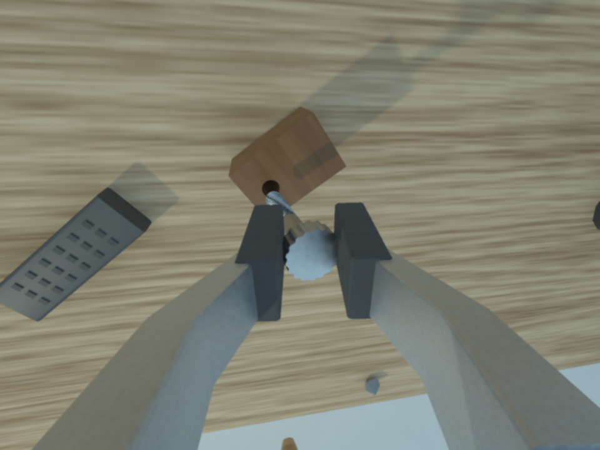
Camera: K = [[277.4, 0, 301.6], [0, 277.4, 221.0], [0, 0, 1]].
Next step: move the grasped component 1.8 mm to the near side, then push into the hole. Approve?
Not yet. Tilt the grasped component's back end 9.7 deg left, pivoting on its tip. Then make that move, and slide it straight in.
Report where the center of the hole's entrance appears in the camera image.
[270, 188]
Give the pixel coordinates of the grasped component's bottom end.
[273, 198]
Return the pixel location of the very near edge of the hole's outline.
[268, 180]
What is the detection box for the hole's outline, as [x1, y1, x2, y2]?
[261, 179, 280, 197]
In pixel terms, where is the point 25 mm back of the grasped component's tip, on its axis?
[288, 220]
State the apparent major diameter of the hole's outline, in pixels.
18
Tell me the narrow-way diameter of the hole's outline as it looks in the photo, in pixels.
17
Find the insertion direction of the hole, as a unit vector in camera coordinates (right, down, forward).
[-0.18, -0.44, 0.88]
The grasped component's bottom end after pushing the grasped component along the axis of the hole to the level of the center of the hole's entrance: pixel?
[271, 191]
